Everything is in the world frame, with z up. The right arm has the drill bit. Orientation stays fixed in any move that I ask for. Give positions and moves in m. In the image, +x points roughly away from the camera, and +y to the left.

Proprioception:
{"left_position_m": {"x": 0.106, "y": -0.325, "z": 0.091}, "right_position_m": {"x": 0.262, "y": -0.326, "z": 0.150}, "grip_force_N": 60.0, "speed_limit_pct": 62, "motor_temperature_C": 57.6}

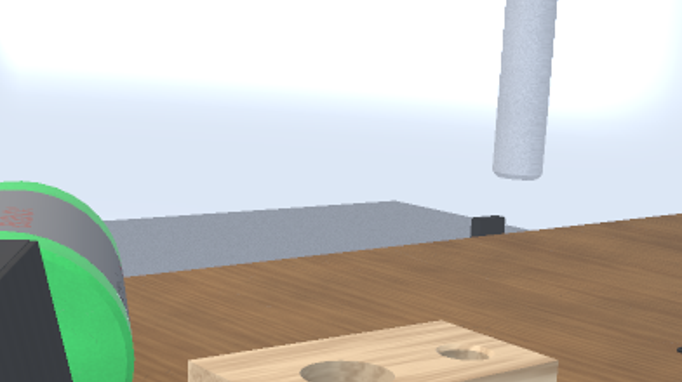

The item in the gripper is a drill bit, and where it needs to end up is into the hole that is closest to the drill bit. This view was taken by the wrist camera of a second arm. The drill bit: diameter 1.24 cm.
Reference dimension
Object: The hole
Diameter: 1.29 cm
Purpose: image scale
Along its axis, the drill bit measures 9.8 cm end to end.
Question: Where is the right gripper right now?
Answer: {"x": 0.262, "y": -0.326, "z": 0.150}
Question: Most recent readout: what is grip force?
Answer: 60.0 N
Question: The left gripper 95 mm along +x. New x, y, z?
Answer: {"x": 0.201, "y": -0.325, "z": 0.091}
